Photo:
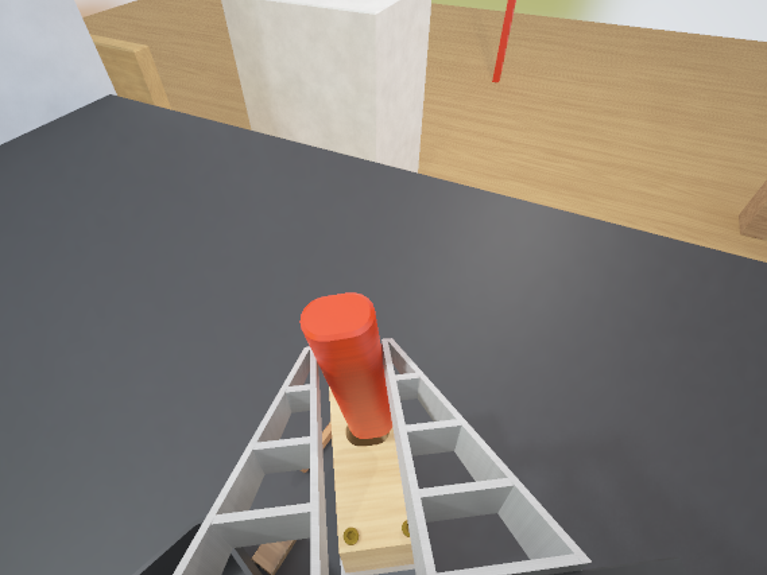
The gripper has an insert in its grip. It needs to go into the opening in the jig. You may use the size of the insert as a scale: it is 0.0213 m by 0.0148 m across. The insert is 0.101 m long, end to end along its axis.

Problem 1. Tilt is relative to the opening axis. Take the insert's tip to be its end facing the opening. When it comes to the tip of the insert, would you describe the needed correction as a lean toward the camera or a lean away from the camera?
Toward
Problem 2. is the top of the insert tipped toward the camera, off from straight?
yes
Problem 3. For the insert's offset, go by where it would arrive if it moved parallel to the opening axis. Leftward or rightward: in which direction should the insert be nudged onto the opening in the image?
Leftward
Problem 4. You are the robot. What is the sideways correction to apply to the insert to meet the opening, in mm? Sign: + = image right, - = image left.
-2.0 mm
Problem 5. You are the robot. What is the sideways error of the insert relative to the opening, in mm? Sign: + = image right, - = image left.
+2.0 mm
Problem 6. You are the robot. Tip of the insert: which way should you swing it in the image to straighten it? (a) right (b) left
b
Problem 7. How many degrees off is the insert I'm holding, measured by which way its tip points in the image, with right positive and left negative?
5°
